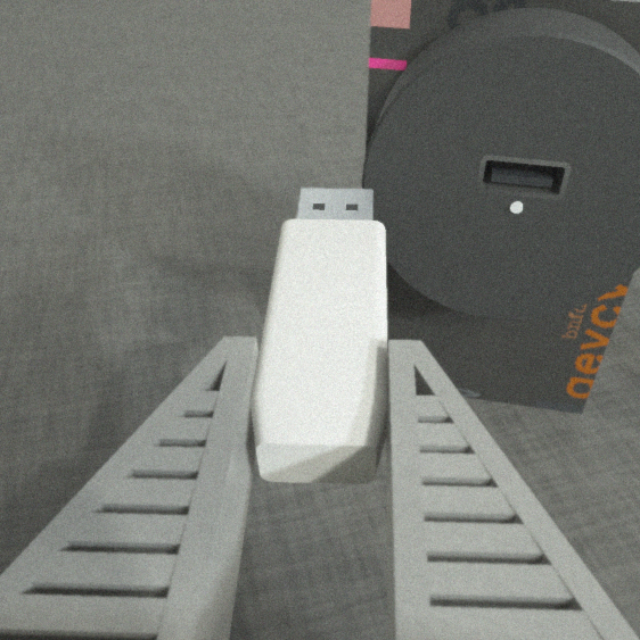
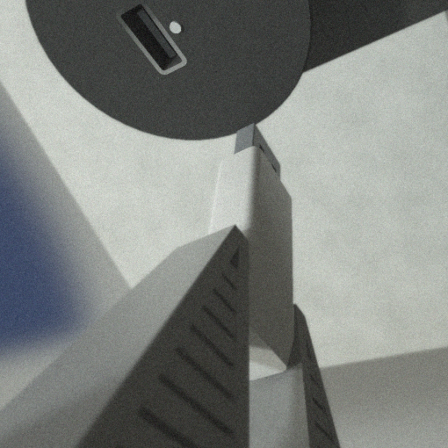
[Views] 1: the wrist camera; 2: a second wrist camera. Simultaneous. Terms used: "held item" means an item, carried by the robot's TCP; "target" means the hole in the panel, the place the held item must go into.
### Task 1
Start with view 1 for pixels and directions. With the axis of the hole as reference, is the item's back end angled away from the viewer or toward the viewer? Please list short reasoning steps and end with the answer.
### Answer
Tip at (337, 199)
50 mm back along its center line: (318, 443)
If it were straight, that would be at (246, 411)
The difference has a component of 22.6 px away from the viewer
At about 5.98 px/mm, that's 22.6 / 5.98 = 3.8 mm
Its back end leans asin(3.8 / 50) = 4° that way, so its tip points toward the viewer
Answer: away

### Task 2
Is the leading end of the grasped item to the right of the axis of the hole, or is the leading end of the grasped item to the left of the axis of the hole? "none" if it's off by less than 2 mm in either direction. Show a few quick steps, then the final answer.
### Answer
Tip at (337, 199), hole at (522, 177)
Gap along the axis ≈ 2.5 mm
Pushed straight in, it lands at (340, 192)
Its miss has a component of 175.9 px to the left
Scale that way ≈ 6.09 px/mm
Offset = 175.9 / 6.09 = 28.9 mm
Answer: left

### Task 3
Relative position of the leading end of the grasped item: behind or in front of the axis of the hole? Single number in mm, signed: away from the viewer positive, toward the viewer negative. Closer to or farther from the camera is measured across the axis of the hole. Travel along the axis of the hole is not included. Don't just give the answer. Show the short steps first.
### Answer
View 1: tip at (337, 199), hole at (522, 177)
View 2: tip at (259, 148), hole at (152, 39)
Let g be the gap along the axis, d the offset away from view 1's camera, and s the offset to the right in view 1
s ≈ -28.9 mm
In view 1 it looks 0.2 mm out along the axis: 0.43 g + 0.86 d + 0.28 s = 0.2
In view 2 it looks 12.3 mm out along the axis: 0.56 g - 0.62 d - 0.56 s = 12.3
Solving: g = 2.4 mm, d = 8.4 mm
Answer: 8.4
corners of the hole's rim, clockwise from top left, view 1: (486, 159), (565, 167), (558, 195), (481, 187)
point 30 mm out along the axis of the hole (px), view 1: (527, 283)
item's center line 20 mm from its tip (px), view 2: (255, 206)
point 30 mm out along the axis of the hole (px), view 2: (119, 155)
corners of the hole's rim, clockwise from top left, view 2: (119, 15), (140, 3), (183, 61), (163, 71)
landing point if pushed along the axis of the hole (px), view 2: (259, 140)

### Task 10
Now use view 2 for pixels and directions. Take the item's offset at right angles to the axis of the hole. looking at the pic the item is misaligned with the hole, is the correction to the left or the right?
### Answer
to the left

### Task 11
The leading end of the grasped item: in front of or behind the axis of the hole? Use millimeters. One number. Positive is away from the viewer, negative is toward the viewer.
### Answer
18.5

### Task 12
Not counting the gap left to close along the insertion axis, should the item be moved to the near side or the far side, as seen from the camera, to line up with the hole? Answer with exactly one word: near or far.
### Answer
near
